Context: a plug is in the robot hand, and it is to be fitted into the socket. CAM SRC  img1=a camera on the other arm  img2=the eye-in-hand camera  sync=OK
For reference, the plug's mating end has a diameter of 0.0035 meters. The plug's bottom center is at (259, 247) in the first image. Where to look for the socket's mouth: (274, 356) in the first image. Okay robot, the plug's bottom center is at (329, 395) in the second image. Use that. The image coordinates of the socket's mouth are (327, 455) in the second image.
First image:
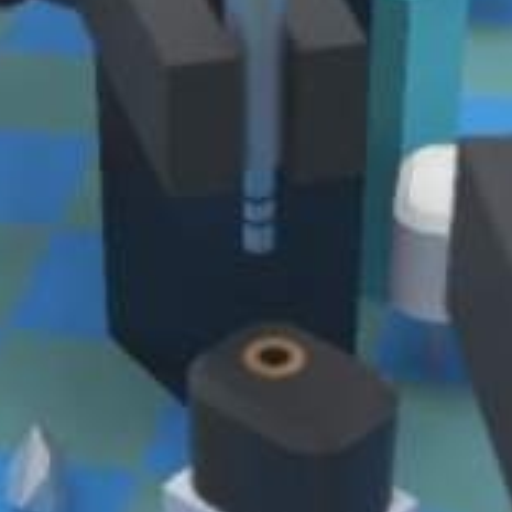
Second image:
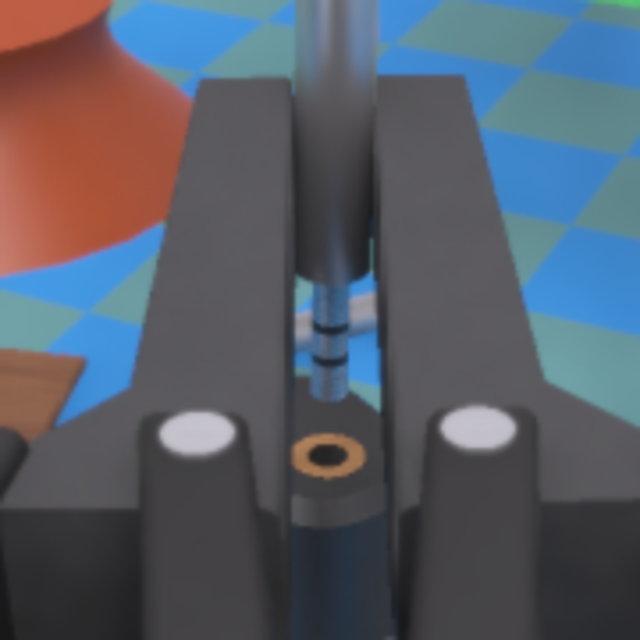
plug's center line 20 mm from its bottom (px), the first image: (256, 111)
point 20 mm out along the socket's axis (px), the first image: (276, 226)
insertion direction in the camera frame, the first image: [0.03, 0.82, 0.57]
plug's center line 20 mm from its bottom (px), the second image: (332, 207)
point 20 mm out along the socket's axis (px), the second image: (326, 284)
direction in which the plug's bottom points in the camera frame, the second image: [-0.02, 0.89, 0.46]
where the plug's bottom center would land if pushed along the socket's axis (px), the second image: (330, 498)
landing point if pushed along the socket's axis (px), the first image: (258, 323)

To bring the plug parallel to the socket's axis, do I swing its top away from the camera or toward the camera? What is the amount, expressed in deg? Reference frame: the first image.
0°

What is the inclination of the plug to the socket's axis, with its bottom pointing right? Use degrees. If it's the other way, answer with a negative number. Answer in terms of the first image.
1

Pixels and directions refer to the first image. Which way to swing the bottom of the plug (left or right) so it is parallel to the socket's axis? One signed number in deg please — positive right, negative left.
-1

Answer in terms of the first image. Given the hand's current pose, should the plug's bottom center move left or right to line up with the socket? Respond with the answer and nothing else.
right

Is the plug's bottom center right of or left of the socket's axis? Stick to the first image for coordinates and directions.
left

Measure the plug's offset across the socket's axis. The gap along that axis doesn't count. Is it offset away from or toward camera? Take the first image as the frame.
Away

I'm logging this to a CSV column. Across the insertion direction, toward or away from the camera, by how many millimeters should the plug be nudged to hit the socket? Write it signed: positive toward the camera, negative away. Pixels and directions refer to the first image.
6.9
